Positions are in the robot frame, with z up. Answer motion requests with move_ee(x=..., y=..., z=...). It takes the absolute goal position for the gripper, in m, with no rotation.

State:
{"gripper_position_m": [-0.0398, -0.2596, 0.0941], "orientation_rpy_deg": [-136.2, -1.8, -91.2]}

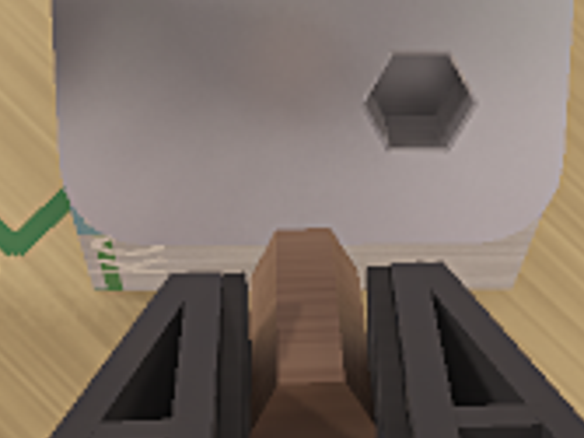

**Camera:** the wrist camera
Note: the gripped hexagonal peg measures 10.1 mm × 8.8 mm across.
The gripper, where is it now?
[-0.0398, -0.2596, 0.0941]
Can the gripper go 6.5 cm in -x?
move_ee(x=-0.1048, y=-0.2596, z=0.0941)
